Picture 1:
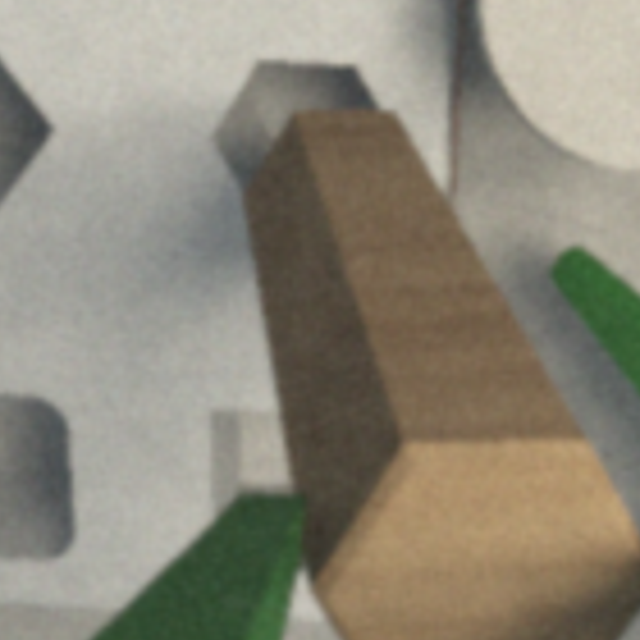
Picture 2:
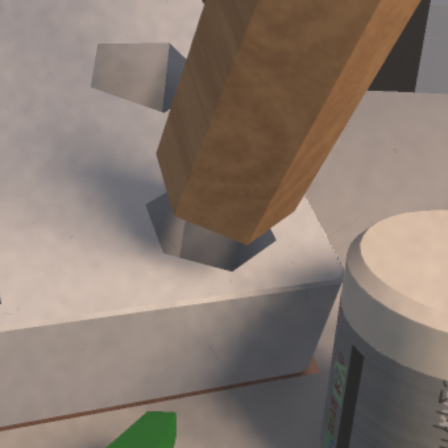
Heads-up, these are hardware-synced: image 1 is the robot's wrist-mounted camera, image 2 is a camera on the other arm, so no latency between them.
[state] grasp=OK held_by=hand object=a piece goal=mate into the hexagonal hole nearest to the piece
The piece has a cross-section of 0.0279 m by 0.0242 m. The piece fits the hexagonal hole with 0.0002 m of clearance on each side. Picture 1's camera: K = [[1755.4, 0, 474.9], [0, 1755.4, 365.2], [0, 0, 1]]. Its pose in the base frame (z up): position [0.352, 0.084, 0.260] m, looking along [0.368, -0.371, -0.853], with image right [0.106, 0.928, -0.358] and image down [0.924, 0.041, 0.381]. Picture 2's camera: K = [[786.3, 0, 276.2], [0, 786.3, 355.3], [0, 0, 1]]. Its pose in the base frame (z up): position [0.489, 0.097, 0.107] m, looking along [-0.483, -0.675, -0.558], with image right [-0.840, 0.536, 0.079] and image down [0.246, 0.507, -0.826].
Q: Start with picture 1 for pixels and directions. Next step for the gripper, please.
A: Swing the piece's tail end 9° left and 8° to the far side, pivoting on its tip. Move the piece 7.1 mm left. Then push it straight in.
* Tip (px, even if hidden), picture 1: [342, 194]
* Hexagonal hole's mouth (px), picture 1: [306, 143]
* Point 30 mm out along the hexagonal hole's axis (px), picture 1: [280, 214]
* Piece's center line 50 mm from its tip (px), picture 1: [386, 310]
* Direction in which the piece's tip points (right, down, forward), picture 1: [-0.17, -0.35, 0.92]
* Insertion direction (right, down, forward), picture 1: [0.03, -0.42, 0.91]
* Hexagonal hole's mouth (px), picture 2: [211, 222]
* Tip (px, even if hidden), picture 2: [224, 186]
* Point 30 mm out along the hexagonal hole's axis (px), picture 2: [234, 100]
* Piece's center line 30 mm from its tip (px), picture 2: [279, 66]
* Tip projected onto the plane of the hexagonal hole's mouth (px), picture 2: [212, 247]
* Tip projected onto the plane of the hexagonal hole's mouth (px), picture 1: [353, 158]
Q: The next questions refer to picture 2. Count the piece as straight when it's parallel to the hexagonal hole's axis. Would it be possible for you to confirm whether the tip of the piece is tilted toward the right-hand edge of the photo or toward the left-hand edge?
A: It is tilted toward the left-hand edge.
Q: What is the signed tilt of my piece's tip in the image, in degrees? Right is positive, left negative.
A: -9°
